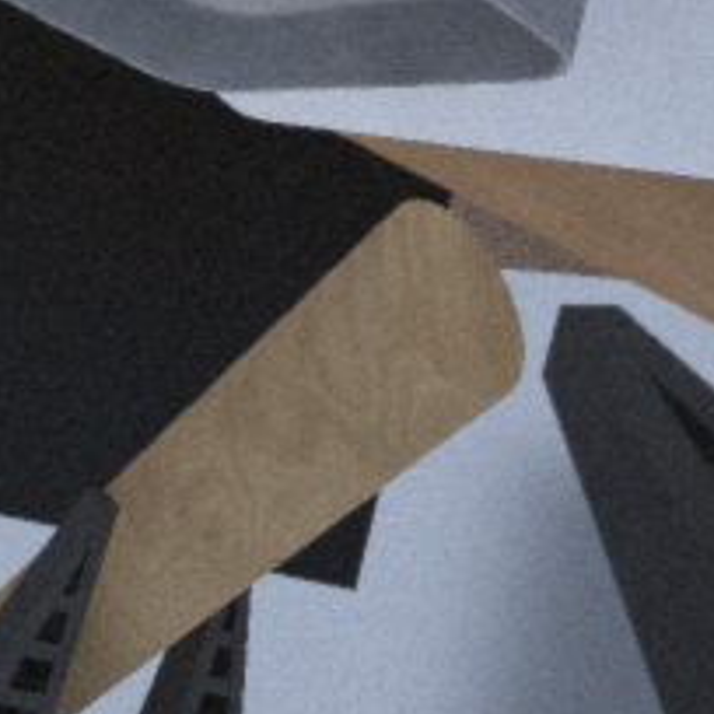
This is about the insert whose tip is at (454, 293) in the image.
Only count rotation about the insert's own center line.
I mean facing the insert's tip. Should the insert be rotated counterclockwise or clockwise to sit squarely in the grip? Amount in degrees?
6° counterclockwise
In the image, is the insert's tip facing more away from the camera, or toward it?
Toward
